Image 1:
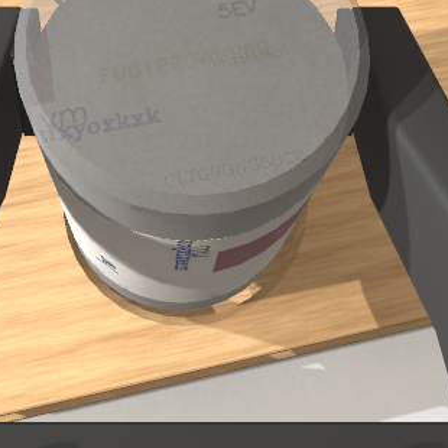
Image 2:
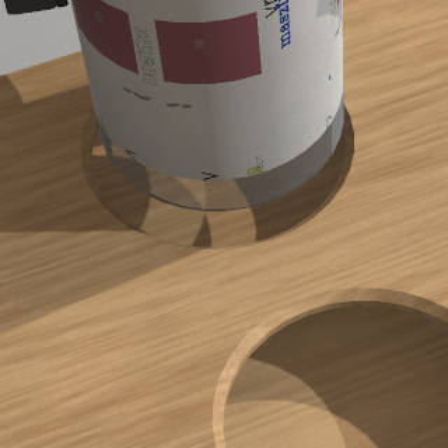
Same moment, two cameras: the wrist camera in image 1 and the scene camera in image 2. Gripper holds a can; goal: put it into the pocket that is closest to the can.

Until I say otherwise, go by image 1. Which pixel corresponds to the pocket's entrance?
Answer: [185, 192]
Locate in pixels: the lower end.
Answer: [179, 192]
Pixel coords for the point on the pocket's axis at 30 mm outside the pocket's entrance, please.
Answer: [186, 150]
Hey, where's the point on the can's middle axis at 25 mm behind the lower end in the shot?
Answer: [182, 157]
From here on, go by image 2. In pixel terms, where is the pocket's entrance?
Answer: [218, 140]
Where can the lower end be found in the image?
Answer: [222, 121]
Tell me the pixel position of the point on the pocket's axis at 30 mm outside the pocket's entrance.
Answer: [210, 44]
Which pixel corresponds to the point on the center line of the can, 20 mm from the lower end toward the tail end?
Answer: [215, 57]
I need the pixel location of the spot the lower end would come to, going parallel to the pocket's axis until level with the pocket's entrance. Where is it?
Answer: [223, 135]
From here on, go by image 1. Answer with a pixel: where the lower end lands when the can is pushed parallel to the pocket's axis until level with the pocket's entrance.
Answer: [179, 198]
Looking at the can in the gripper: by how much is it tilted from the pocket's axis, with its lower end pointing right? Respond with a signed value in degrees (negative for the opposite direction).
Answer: -2
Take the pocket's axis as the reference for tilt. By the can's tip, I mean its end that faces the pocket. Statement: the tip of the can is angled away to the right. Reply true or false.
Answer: false
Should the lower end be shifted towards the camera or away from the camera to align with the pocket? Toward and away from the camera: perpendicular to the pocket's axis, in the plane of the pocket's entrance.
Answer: away
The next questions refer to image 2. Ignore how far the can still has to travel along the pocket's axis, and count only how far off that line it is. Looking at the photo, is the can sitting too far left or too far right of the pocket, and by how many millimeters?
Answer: Too far right, 1.4 mm
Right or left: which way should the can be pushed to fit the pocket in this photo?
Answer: It should be pushed to the left.
